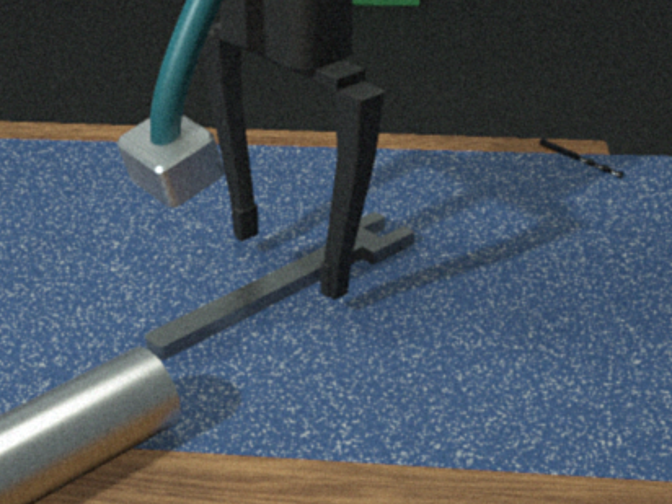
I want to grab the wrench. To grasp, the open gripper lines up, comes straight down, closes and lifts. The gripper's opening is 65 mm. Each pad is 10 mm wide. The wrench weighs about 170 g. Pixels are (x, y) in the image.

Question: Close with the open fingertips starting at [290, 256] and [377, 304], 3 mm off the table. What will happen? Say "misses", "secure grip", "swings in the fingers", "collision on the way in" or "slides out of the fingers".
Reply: secure grip
